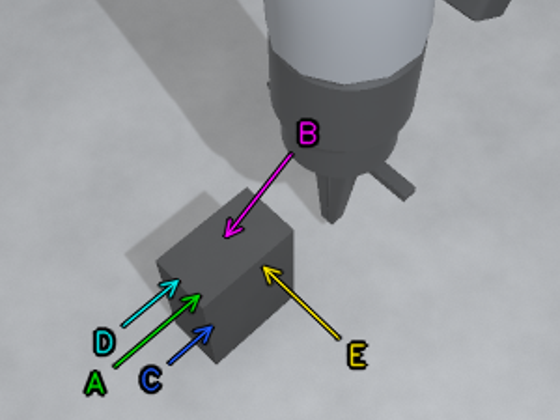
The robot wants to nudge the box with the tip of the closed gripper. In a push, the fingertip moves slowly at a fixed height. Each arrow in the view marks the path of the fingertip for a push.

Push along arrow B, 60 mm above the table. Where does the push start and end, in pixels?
From [291, 154] to [226, 235]

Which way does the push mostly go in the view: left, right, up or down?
down

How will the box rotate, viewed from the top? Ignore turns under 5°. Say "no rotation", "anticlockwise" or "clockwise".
anticlockwise
